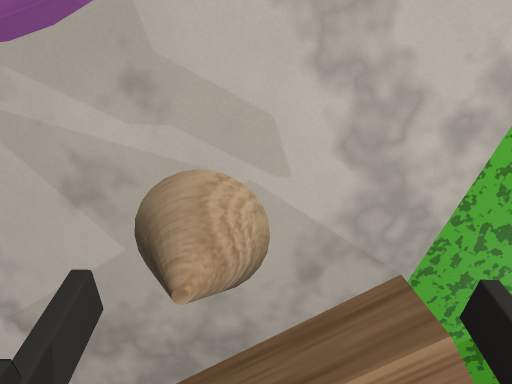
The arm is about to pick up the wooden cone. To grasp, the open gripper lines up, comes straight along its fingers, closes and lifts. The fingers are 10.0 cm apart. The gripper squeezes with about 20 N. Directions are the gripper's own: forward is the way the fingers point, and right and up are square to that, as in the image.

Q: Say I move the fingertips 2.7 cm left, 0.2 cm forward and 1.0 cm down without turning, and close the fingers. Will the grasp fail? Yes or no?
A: Yes

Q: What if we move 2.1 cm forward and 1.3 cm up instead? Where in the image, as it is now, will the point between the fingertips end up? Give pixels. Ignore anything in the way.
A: (283, 209)

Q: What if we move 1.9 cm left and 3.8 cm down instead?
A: (218, 370)
